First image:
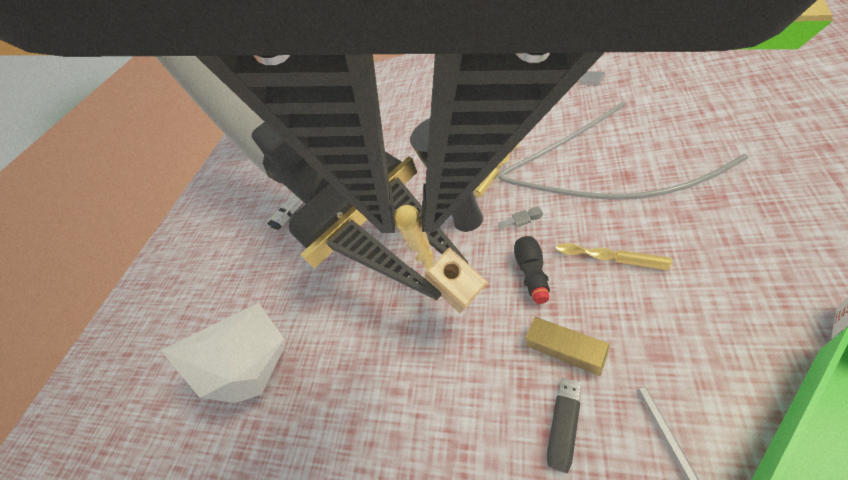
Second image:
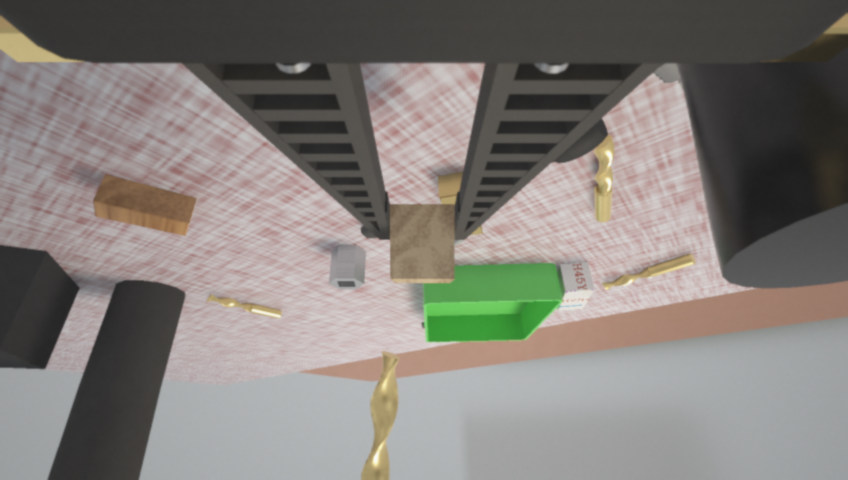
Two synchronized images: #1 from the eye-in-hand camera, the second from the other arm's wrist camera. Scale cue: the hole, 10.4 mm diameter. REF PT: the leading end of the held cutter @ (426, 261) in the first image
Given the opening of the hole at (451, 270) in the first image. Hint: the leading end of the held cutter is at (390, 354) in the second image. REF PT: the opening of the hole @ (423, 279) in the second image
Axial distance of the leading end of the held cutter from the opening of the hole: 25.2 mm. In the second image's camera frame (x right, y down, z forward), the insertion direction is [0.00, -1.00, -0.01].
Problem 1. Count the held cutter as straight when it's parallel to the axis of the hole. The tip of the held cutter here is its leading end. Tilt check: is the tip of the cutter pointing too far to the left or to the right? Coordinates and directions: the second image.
right

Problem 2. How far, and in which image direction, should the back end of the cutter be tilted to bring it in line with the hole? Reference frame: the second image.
7° to the right

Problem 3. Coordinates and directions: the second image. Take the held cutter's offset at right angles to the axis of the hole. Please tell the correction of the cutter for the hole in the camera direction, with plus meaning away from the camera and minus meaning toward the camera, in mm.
+11.8 mm

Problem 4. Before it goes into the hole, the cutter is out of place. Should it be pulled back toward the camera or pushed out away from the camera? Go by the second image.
Pushed out

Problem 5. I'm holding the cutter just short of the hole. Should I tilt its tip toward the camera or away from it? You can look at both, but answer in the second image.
Toward the camera.

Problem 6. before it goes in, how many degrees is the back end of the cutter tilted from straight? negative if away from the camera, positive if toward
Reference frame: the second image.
+3°
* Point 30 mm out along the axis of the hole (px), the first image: (457, 258)
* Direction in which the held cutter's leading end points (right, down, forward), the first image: [0.10, 0.27, 0.96]
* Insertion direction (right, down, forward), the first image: [-0.03, 0.31, 0.95]
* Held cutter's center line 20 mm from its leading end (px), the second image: (383, 411)
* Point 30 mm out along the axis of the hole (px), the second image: (423, 356)
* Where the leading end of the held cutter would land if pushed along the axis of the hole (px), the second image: (390, 283)
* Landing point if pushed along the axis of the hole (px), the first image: (424, 270)

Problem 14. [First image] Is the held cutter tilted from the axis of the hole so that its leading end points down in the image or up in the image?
Up

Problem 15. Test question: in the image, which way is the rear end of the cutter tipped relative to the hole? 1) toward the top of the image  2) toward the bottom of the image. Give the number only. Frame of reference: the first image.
2
